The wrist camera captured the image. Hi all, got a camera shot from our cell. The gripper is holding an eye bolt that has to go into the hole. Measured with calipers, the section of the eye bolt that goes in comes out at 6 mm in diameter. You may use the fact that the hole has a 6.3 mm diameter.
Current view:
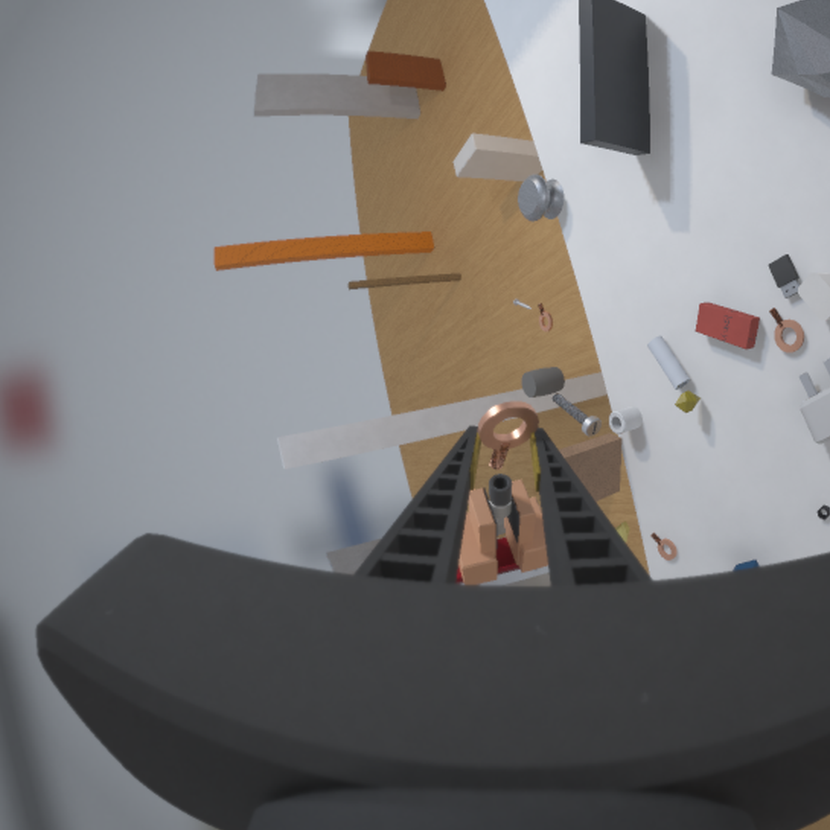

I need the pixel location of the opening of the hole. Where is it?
(500, 482)
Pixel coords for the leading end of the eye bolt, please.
(496, 464)
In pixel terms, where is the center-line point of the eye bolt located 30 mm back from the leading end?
(512, 414)
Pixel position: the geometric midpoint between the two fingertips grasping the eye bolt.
(505, 434)
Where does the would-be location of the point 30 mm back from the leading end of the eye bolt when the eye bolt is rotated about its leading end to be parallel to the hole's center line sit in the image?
(496, 414)
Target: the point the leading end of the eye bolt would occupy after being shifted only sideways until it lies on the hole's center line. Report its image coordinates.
(500, 464)
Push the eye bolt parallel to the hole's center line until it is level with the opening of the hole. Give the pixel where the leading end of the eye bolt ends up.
(496, 482)
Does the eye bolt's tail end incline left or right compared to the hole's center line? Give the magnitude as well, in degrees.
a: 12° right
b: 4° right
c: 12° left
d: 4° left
a
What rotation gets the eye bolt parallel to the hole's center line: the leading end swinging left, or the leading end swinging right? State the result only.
right
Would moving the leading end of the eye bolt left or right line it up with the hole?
right
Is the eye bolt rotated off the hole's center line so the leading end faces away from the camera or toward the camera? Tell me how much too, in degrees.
toward, 1°
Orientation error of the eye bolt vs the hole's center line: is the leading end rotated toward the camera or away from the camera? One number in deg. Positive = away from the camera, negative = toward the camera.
-1
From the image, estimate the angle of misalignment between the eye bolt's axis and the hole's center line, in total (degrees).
12°
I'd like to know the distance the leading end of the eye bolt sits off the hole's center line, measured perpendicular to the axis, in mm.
2 mm
